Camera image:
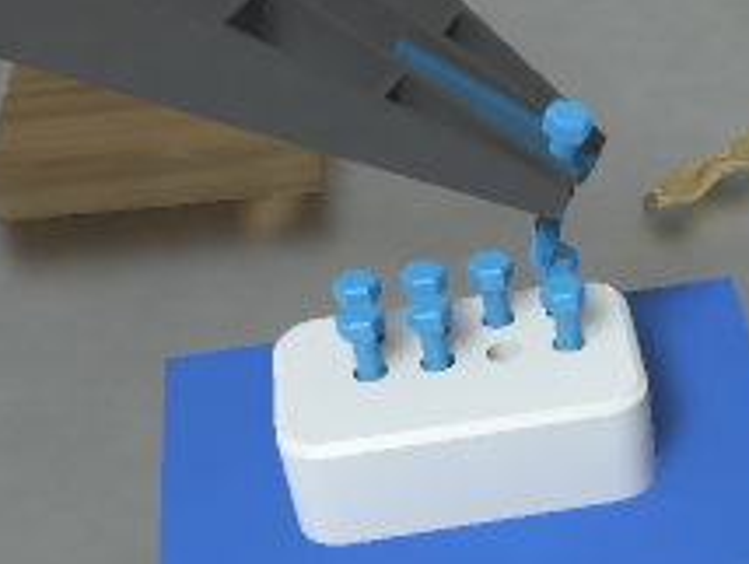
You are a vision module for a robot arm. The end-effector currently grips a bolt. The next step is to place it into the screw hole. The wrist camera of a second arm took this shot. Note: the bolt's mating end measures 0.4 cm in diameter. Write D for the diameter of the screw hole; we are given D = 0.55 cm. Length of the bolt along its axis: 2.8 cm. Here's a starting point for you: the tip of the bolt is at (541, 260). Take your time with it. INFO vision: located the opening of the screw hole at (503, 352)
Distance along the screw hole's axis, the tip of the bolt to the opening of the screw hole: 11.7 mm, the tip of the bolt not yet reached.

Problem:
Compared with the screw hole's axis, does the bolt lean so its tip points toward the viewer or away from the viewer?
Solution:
Away
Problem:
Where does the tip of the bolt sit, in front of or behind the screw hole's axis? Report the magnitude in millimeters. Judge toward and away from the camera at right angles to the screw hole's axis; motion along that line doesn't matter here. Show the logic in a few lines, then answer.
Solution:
Tip at (541, 260), screw hole at (503, 352)
Gap along the axis ≈ 11.7 mm
Pushed straight in, it lands at (551, 322)
Its miss has a component of 22.8 px away from the viewer
Scale that way ≈ 3.62 px/mm
Offset = 22.8 / 3.62 = 6.3 mm
Final answer: Behind, 6.3 mm
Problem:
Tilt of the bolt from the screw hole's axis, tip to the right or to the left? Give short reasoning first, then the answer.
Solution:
Tip at (541, 260)
20 mm back along its center line: (561, 157)
If it were straight, that would be at (525, 146)
The difference has a component of 33.6 px to the right
At about 6.74 px/mm, that's 33.6 / 6.74 = 5.0 mm
Its rear end leans asin(5.0 / 20) = 14° that way, so its tip points to the left
Final answer: Left
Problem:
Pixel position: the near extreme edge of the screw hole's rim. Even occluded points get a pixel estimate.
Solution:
(505, 362)
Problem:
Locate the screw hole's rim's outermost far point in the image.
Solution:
(502, 342)
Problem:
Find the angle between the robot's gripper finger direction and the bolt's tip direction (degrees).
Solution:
80°
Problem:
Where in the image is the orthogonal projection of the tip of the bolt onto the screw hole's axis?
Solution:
(493, 289)
